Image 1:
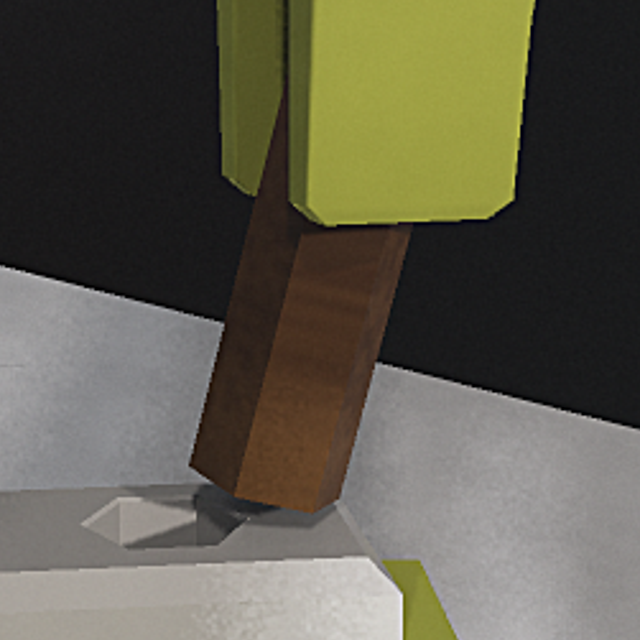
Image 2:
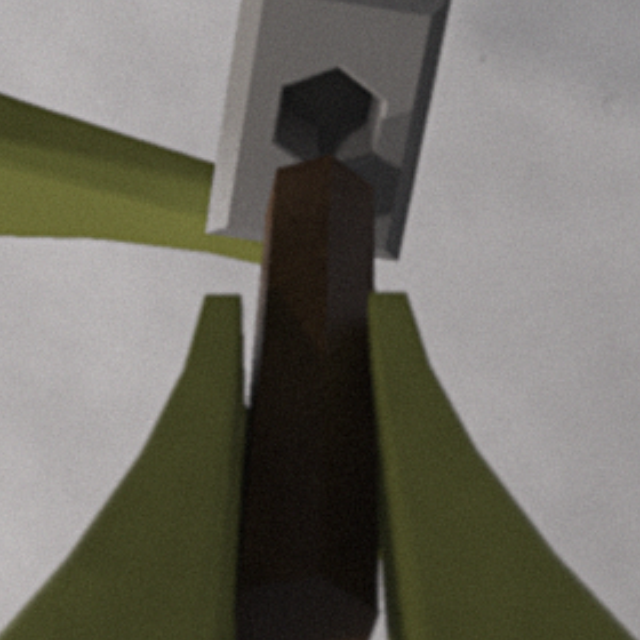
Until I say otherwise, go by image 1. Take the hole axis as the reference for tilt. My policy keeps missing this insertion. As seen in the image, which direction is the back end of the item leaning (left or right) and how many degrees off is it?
Right, 14 degrees
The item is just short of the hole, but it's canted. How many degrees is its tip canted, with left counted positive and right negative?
+14°
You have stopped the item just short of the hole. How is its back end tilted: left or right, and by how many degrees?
Right, 14°
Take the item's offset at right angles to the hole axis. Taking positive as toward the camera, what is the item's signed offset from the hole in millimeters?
-1 mm
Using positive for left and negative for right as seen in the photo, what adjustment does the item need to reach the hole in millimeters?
+7 mm
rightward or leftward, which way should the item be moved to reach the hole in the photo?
leftward
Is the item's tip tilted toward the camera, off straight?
Yes.
